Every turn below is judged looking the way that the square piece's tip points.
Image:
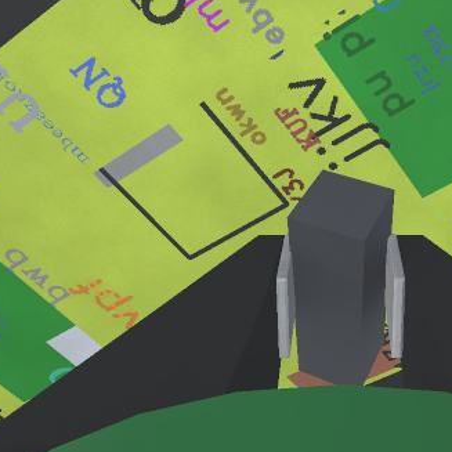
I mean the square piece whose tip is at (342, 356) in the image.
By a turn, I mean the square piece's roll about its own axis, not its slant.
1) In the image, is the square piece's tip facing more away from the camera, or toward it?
away
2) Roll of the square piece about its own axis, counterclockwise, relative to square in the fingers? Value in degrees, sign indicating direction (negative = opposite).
-24
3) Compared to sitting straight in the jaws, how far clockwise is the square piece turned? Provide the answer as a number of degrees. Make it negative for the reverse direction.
24
